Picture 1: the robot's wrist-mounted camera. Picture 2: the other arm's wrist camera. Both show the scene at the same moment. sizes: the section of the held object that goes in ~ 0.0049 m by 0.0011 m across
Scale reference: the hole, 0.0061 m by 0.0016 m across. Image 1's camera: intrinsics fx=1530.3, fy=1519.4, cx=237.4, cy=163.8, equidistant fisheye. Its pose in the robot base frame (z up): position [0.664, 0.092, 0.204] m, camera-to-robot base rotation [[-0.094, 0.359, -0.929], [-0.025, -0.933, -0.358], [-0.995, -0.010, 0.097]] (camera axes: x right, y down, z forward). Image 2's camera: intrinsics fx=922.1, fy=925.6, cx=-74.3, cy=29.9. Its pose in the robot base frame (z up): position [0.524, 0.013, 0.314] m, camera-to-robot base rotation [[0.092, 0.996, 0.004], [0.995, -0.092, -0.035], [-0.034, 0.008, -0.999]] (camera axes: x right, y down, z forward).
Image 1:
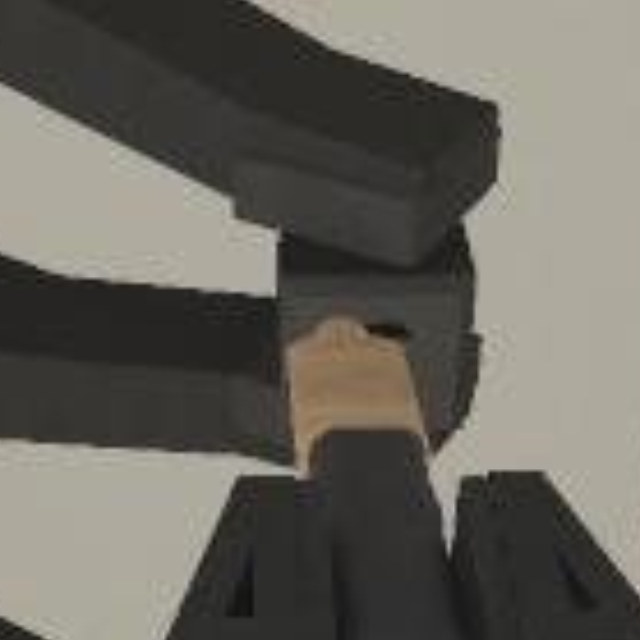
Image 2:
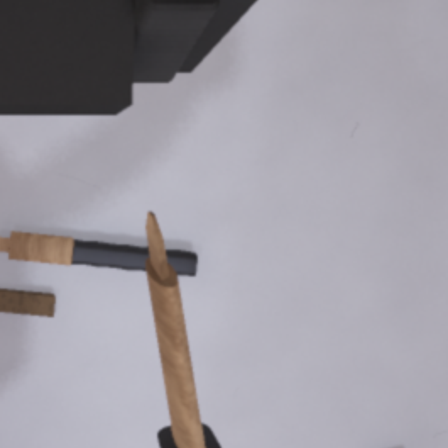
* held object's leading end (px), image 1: (338, 319)
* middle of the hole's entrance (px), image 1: (382, 330)
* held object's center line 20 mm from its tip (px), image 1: (357, 419)
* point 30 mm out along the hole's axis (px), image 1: (412, 532)
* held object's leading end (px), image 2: (151, 213)
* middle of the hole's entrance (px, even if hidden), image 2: (69, 101)
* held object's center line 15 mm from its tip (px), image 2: (171, 338)
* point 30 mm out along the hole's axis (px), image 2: (65, 346)
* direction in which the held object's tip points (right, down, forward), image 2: [-0.18, -0.98, -0.11]
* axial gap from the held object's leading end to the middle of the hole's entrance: 12 mm
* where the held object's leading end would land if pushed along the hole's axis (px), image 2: (154, 109)
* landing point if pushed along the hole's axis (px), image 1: (331, 251)
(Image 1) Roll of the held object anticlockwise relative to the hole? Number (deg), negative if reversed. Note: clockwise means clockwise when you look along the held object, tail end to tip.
0
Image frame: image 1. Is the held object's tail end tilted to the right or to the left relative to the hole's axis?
right
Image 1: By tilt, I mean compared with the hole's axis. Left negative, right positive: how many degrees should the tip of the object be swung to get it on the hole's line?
2°
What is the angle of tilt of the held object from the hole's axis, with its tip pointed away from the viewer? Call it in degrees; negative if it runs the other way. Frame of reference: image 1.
+10
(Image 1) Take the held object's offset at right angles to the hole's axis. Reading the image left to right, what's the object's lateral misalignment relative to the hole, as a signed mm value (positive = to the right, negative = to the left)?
-4 mm
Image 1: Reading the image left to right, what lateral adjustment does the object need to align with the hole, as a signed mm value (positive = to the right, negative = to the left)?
+4 mm
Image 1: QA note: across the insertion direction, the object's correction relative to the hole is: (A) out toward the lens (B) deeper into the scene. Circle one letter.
B
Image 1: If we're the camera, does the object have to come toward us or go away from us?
away from us
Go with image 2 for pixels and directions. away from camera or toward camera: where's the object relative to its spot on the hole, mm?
toward camera, 3 mm
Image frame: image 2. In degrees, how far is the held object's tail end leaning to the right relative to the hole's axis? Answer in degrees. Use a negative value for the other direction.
+10
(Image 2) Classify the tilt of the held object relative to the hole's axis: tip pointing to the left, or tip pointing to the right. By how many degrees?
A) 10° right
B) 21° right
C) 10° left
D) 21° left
C
